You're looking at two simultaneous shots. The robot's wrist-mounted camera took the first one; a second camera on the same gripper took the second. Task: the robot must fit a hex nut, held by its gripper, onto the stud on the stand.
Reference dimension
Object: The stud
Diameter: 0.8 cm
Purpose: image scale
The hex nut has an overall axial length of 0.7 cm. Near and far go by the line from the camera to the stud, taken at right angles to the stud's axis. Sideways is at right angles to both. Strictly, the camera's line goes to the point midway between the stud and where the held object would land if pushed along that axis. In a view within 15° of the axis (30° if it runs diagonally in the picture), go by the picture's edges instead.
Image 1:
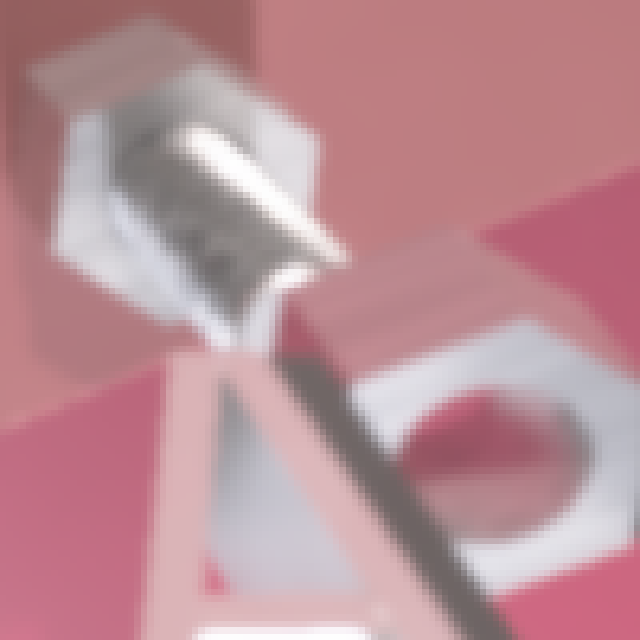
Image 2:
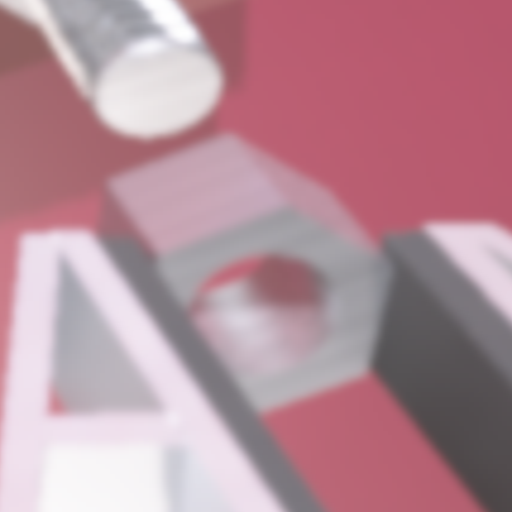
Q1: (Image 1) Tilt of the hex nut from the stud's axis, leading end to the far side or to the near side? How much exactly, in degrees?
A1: near side, 6°

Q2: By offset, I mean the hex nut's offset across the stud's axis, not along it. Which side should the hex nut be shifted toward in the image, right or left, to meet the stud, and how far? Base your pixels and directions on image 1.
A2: Left, 2.7 mm

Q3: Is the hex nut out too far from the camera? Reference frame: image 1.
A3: No

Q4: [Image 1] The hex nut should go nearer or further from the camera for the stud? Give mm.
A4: Further, 2.8 mm.

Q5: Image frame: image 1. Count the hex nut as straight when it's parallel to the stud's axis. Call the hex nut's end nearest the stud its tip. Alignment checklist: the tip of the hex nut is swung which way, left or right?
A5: right

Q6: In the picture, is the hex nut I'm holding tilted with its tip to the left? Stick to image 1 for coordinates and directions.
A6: No
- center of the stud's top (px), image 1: [318, 343]
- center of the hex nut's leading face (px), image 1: [411, 358]
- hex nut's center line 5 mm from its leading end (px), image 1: [470, 436]
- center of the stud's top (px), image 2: [158, 91]
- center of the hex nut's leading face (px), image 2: [202, 234]
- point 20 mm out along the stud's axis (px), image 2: [327, 359]
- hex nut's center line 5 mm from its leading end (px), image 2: [246, 292]
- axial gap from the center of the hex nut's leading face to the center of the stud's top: 7.9 mm
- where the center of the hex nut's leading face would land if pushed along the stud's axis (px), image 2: [144, 137]
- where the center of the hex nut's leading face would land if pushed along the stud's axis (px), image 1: [326, 269]

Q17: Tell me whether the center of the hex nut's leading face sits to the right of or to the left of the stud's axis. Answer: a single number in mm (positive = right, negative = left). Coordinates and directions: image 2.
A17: -2.2
